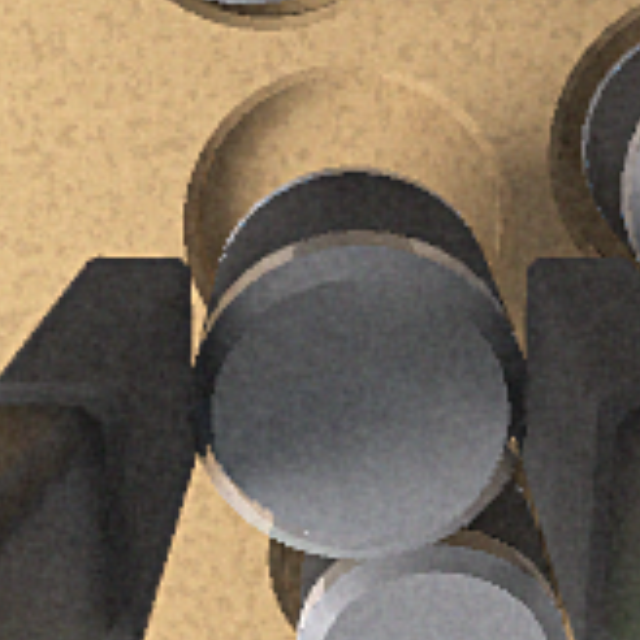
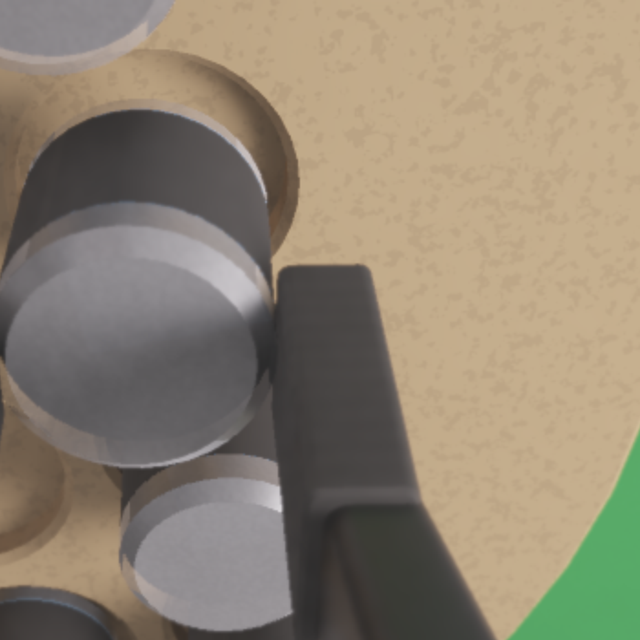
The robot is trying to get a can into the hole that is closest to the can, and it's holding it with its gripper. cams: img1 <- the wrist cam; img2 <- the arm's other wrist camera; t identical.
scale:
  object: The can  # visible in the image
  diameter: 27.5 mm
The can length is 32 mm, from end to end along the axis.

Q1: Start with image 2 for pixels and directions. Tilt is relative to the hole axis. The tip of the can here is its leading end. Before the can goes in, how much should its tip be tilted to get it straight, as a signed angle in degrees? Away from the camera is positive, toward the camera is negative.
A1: -2°

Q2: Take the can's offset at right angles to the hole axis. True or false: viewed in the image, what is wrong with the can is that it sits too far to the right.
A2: False

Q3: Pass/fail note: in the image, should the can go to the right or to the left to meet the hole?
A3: To the right

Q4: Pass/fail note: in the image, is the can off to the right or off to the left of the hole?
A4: Off to the left

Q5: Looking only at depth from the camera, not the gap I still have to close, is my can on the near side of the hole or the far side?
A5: It's on the near side.

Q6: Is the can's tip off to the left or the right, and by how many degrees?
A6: The right, 2°

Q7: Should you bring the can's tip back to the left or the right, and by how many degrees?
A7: The left, 2°
